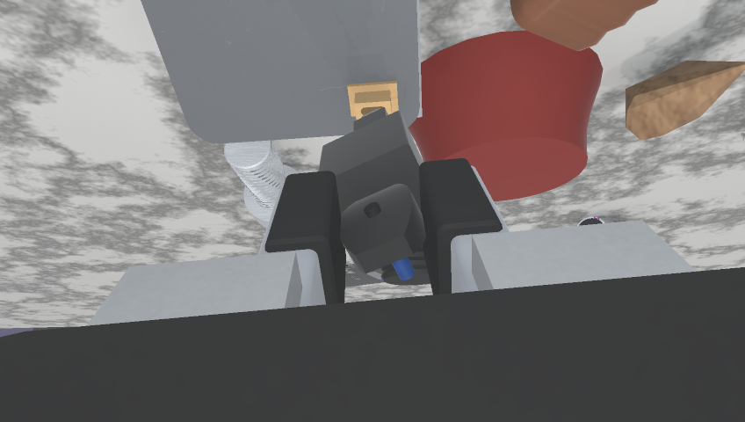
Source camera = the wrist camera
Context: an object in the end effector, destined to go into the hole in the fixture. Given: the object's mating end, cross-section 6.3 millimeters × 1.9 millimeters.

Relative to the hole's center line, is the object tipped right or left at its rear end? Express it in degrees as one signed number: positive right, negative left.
+2
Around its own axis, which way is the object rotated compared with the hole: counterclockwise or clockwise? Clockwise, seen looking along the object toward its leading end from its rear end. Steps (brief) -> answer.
Across its leading end, its midline runs from (361, 119) to (382, 110)
Matched to the hole, that would run from (360, 116) to (383, 113)
So it's rolled about 20° counterclockwise
Answer: Counterclockwise
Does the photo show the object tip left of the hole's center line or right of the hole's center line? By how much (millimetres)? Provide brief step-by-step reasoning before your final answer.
Leading end at (371, 115), hole at (373, 111)
Gap along the axis ≈ 3.2 mm
Pushed straight in, it lands at (371, 109)
Its miss has a component of 1.3 px left
Scale that way ≈ 3.61 px/mm
Offset = 1.3 / 3.61 = 0.4 mm
Answer: 0.4 mm left
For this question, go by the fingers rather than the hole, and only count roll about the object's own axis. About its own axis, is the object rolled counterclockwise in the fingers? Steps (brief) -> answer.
Across its leading end, its midline runs from (361, 119) to (382, 110)
Square in the fingers, that would run from (360, 116) to (383, 113)
So it's rolled about 20° counterclockwise
Answer: Yes
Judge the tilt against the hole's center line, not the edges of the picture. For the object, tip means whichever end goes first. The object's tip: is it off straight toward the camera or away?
Away, by 13°.
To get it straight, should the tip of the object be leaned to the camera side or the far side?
Lean it 13° to the camera side.
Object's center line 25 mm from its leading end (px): (374, 146)
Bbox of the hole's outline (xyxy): [360, 106, 385, 115]
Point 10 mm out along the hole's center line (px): (372, 130)
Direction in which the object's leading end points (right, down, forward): [-0.03, -0.46, 0.89]
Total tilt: 14 deg
